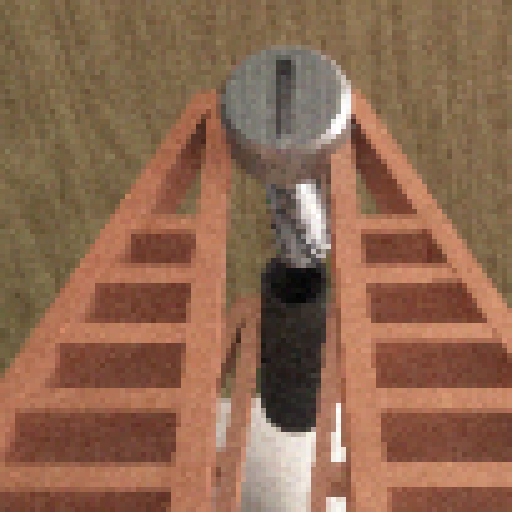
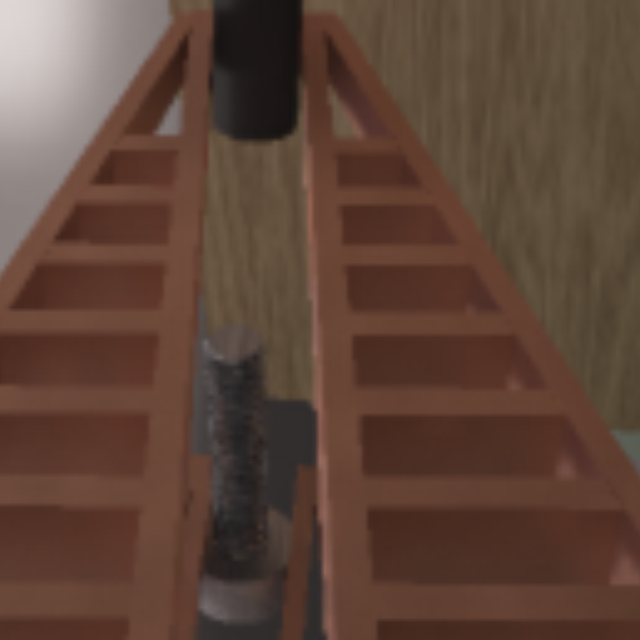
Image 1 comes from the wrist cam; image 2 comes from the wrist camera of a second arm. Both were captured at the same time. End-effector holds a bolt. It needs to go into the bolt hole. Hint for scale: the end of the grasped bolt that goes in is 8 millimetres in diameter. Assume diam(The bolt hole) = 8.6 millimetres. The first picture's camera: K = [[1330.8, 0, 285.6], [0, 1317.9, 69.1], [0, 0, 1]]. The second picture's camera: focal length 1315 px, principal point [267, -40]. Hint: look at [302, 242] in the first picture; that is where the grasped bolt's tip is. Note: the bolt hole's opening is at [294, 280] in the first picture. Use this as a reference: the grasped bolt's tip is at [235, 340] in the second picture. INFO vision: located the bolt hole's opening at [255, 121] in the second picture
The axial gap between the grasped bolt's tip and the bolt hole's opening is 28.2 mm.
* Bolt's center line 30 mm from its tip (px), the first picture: [289, 138]
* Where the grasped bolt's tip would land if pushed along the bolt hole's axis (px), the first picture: [303, 327]

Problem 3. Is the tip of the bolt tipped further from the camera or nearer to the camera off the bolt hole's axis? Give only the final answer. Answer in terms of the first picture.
Further

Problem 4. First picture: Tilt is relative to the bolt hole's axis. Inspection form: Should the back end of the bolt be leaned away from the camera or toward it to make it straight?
The back end should be leaned 3° away from the camera.
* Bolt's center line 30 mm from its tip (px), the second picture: [241, 527]

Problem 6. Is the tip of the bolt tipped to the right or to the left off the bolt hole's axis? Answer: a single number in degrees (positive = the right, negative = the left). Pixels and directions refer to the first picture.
+3

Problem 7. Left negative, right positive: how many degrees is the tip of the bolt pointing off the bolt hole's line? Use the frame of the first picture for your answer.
3°
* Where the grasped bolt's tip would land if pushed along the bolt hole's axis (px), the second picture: [237, 152]
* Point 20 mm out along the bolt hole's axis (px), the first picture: [293, 220]

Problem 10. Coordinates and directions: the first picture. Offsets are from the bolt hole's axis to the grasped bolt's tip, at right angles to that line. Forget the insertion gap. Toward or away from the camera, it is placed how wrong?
Too much toward the camera

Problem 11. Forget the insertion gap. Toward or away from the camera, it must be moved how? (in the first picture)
Away from the camera
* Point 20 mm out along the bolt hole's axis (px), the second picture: [253, 252]
